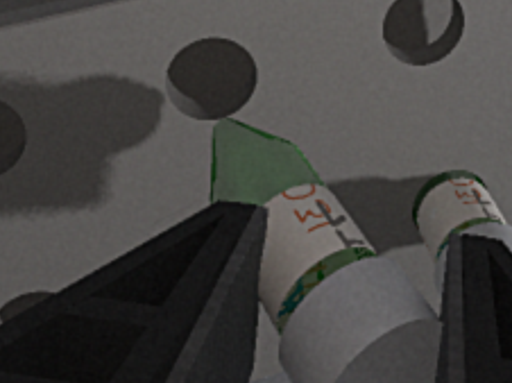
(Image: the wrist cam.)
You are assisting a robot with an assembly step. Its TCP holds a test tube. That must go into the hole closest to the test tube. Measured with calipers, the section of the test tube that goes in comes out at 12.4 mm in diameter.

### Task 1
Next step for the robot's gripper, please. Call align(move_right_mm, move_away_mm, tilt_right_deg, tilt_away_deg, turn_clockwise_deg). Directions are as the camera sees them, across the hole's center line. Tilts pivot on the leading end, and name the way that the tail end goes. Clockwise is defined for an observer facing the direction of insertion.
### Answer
align(-1.0, -2.0, -19, -11, 0)
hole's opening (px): (211, 79)
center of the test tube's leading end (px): (223, 127)
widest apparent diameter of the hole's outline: 93 px
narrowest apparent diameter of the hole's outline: 81 px
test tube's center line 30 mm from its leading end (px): (333, 301)
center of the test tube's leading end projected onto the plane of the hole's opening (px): (220, 90)
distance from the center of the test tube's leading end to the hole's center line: 2.2 mm
